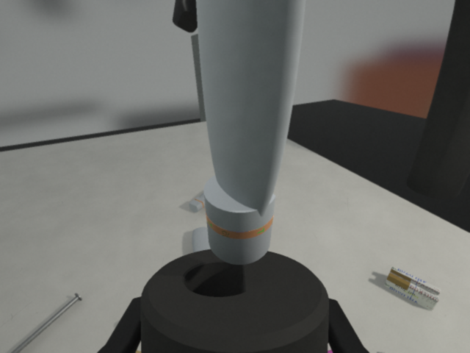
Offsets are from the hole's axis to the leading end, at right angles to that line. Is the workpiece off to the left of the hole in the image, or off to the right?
It's off to the right.
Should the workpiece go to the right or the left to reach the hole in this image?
The left
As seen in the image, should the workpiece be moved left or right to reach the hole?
Left
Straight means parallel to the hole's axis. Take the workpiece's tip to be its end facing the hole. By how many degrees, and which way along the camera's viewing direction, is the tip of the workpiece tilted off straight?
31° away from the camera
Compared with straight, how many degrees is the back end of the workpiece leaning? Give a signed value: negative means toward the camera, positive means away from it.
-31°
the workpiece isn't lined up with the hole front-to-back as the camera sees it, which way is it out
back, away from the camera
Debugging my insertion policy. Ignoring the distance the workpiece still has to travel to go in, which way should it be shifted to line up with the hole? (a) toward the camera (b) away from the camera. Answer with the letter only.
a
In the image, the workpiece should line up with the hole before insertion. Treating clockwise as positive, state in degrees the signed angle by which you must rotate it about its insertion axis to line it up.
+35°
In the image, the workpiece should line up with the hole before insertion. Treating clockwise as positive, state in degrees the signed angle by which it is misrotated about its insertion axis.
-35°
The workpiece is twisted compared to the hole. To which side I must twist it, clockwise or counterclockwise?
Clockwise
